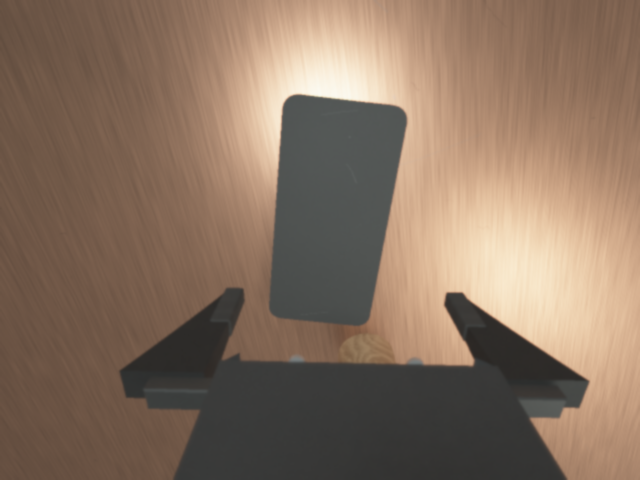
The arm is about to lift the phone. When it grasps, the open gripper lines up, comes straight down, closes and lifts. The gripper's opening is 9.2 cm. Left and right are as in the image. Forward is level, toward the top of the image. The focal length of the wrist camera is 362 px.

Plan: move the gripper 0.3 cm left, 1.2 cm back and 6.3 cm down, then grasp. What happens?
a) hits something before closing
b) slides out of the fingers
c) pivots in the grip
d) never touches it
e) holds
e

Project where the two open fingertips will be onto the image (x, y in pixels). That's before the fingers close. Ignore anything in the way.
(261, 258) and (406, 261)
